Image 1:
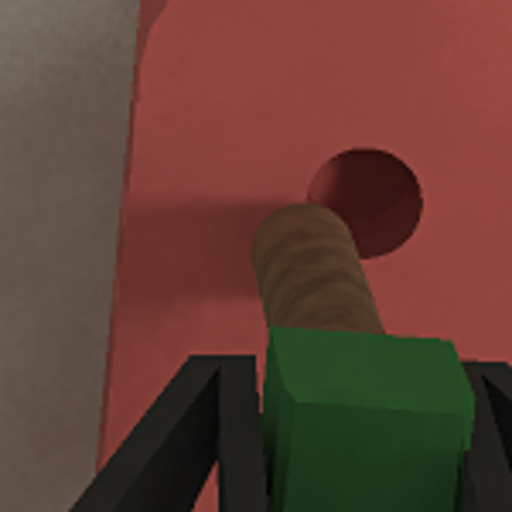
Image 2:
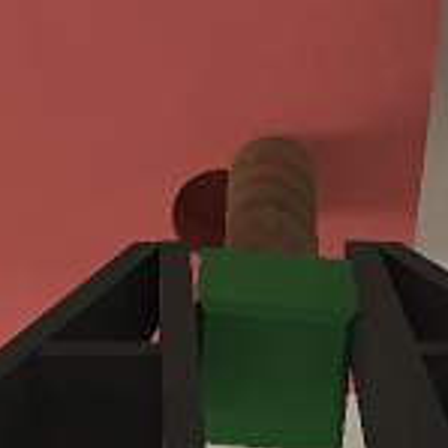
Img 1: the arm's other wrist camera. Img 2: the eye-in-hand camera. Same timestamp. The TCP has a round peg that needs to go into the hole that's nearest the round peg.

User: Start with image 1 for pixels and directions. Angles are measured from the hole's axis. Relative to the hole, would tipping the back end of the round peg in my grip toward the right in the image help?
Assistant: No
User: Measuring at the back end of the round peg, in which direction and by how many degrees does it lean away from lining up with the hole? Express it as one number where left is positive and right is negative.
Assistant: -3°
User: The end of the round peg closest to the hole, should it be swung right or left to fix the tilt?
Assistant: It should be swung right.
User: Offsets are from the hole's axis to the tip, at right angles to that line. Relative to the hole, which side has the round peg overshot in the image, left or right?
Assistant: Left
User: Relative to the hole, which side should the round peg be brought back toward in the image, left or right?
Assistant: Right
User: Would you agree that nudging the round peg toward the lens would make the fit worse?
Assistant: No
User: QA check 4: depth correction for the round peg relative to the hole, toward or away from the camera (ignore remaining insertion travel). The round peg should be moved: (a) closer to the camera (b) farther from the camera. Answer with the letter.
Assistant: a
